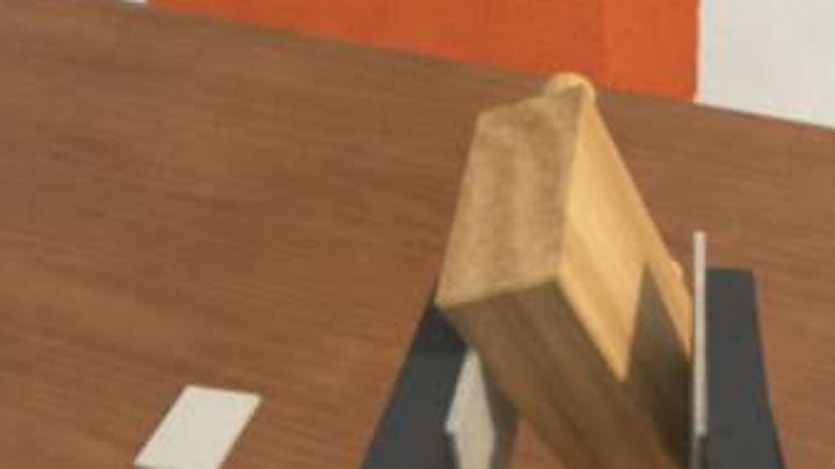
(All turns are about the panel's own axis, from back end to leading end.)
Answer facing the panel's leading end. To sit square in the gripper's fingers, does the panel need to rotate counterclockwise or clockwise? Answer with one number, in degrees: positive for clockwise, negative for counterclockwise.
-19.9
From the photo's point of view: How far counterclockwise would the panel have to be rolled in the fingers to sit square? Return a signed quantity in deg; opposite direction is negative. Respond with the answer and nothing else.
-19.9
